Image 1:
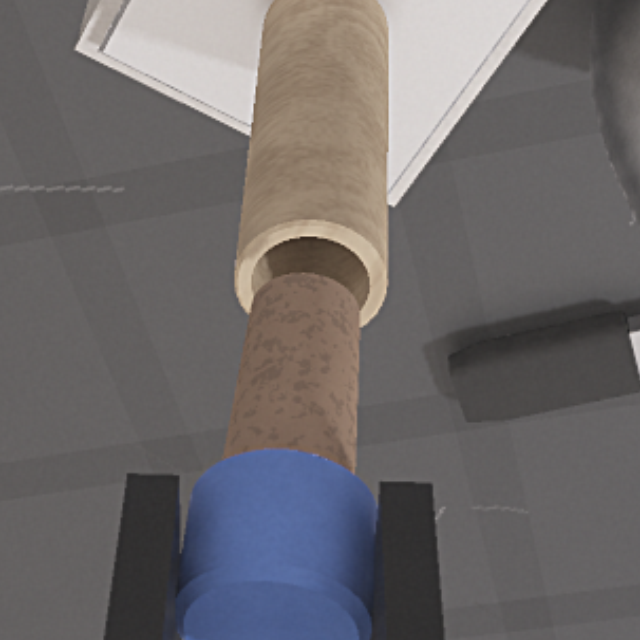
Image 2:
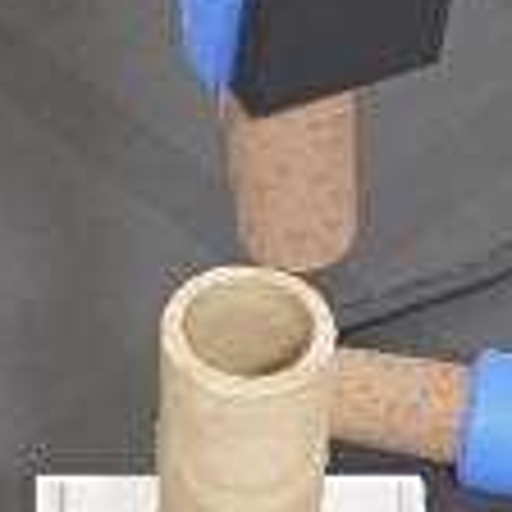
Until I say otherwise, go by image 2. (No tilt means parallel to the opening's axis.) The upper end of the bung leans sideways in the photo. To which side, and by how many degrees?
Left, 5°
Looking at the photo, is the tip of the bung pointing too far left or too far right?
It's pointing too far right.
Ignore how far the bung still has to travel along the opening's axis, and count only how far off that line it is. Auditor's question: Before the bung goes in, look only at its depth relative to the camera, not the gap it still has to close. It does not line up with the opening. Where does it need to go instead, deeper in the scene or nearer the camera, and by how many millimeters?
Nearer the camera, 2.8 mm
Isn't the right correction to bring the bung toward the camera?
Yes
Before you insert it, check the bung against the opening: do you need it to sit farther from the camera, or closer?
Closer
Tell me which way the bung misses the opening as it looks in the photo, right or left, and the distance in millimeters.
Right, 3.9 millimeters
